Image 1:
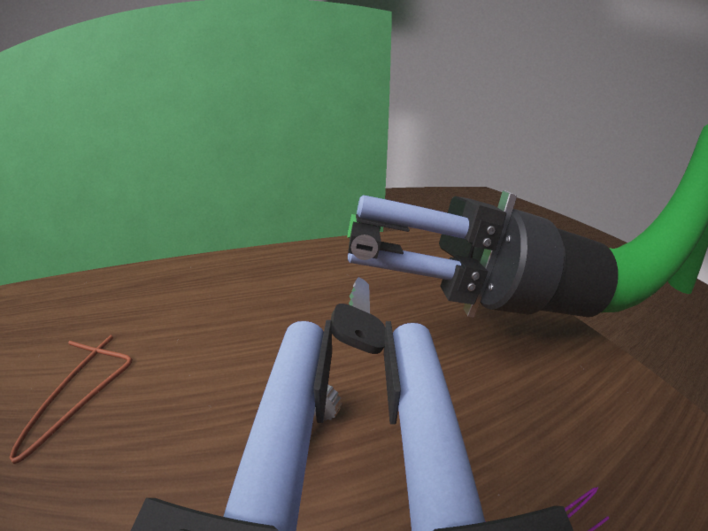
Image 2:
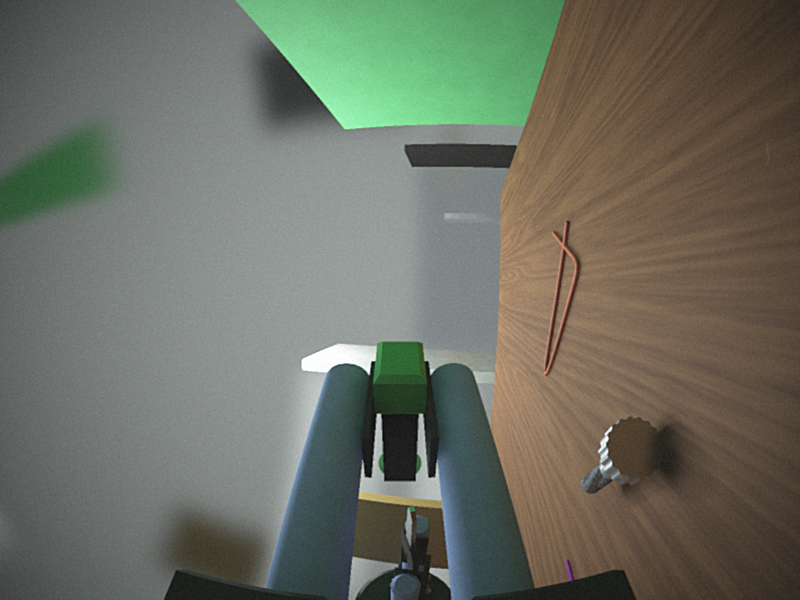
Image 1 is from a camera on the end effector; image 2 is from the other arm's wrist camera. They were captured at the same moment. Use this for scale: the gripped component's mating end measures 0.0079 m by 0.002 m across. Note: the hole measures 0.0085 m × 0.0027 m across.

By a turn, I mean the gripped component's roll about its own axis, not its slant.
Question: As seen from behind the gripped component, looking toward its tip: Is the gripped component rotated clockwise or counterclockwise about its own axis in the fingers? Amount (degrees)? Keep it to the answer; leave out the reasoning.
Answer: 25 deg clockwise
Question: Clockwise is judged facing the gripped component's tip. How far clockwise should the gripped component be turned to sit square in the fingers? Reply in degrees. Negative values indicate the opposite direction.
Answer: 25
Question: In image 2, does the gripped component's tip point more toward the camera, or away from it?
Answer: Toward
